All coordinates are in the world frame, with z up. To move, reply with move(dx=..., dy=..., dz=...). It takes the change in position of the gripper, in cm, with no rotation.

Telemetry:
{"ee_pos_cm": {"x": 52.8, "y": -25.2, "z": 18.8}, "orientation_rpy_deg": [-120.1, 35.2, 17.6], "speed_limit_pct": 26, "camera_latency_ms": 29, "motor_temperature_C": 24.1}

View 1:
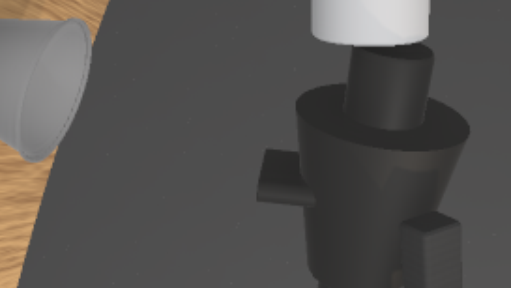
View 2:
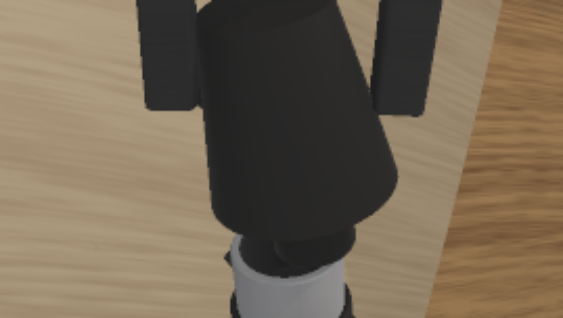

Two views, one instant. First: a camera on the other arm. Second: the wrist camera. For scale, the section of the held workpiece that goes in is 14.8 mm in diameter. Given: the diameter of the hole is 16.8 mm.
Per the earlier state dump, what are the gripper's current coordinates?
{"x": 52.8, "y": -25.2, "z": 18.8}
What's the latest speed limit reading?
26%
